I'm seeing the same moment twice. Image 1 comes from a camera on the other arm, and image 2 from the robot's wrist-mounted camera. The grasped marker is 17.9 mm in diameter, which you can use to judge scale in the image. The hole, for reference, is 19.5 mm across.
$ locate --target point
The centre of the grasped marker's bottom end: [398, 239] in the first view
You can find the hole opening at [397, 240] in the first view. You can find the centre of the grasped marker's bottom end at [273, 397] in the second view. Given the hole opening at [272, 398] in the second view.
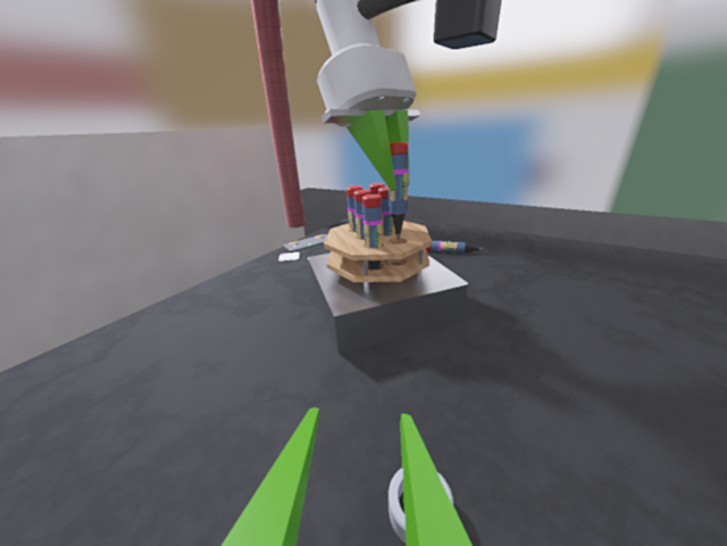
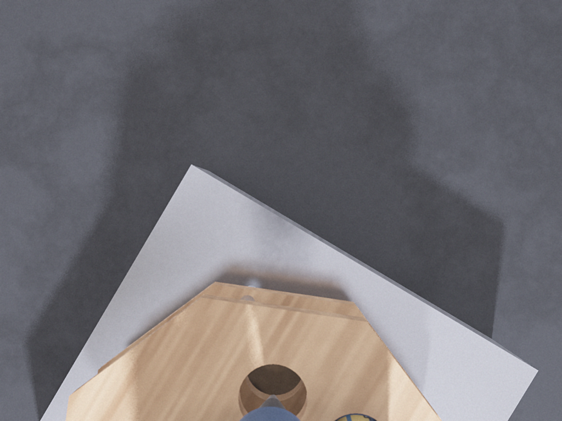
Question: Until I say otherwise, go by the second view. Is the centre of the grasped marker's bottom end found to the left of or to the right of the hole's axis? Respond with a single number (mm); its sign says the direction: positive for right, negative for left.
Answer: 0.0

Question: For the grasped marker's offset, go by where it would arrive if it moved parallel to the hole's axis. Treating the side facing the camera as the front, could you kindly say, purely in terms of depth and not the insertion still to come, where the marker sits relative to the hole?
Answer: In front of it

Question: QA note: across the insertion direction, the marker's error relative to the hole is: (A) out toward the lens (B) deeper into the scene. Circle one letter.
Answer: A

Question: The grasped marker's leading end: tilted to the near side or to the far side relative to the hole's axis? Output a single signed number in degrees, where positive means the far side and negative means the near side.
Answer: 0

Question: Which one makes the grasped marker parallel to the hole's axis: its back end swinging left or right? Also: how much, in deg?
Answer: 0 degrees

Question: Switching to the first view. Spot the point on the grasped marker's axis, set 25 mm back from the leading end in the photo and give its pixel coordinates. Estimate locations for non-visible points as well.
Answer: [398, 216]

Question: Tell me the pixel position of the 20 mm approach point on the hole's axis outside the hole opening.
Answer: [397, 222]

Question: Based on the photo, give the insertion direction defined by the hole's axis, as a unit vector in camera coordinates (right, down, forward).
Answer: [0.04, 0.89, 0.45]

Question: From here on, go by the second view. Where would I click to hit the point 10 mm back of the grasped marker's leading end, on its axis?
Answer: [272, 411]

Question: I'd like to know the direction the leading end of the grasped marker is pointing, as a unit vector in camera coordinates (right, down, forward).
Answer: [0.01, -0.02, 1.00]

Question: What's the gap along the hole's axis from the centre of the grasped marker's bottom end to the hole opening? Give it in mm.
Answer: 1.2 mm

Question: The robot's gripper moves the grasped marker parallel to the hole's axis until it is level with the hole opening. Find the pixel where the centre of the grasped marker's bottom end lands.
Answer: [273, 396]

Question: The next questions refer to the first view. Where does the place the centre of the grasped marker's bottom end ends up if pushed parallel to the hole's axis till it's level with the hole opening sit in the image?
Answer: [398, 241]
